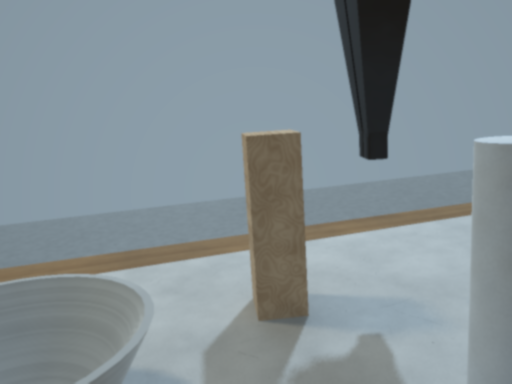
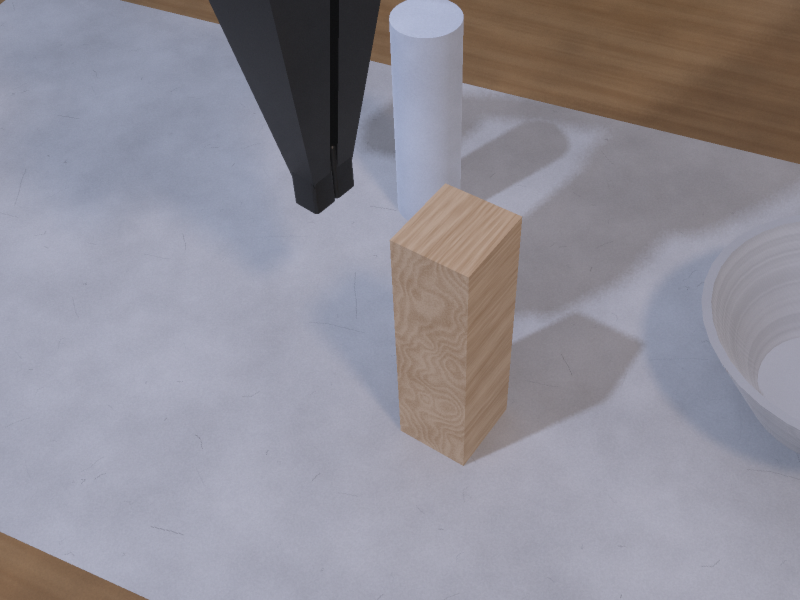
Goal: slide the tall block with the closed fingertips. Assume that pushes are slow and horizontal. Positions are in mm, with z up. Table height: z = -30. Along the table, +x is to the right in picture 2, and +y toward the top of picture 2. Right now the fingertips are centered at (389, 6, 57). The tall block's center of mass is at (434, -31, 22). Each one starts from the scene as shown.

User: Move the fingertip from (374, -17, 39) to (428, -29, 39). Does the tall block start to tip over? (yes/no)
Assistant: yes

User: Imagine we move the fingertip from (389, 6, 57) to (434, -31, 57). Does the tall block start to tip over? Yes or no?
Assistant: Yes
